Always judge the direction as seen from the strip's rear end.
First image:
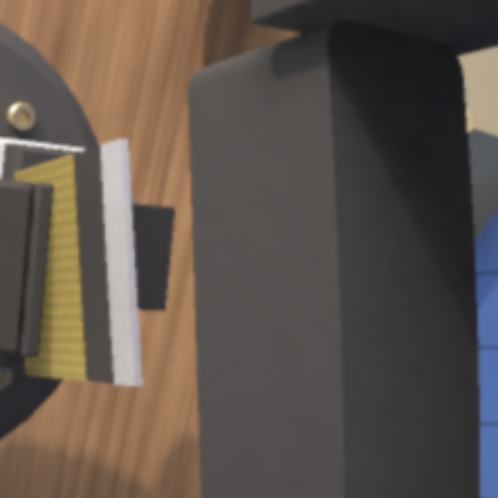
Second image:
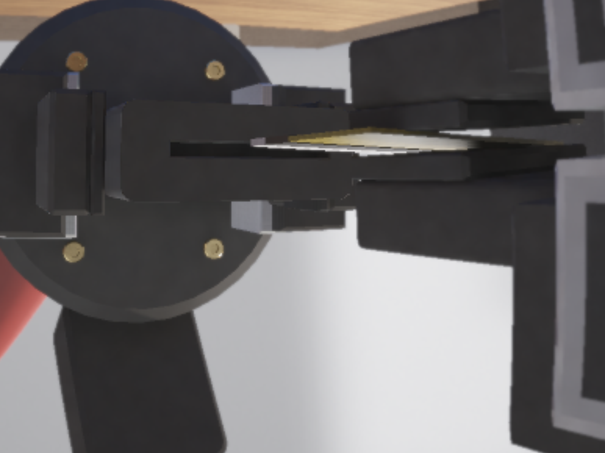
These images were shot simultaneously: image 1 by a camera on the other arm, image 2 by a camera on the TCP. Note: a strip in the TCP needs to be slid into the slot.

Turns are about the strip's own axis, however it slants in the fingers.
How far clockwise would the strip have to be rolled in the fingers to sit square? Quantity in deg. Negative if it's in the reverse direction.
-5

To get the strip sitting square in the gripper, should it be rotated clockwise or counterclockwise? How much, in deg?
Counterclockwise, 5°
